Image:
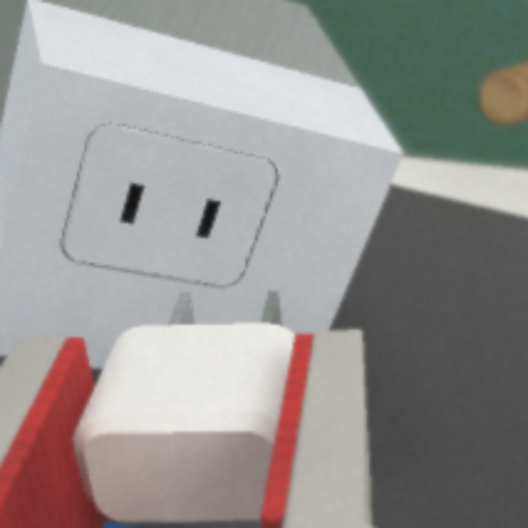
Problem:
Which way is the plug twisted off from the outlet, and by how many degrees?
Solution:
Counterclockwise, 24°

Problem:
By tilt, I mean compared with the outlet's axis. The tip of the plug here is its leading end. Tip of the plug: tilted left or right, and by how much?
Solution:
Right by 17°

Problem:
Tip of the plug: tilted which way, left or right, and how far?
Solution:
17° to the right

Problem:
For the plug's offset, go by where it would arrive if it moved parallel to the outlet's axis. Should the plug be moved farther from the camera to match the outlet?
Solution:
No

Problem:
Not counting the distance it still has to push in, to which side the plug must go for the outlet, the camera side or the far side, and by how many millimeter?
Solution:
To the camera side, 1.0 mm.

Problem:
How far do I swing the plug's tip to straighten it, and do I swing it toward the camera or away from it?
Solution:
12°, toward the camera

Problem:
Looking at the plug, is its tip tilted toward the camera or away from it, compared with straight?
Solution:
away

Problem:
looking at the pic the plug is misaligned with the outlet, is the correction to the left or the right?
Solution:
to the left

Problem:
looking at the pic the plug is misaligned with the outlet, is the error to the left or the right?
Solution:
to the right

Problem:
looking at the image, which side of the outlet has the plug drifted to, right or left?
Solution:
right
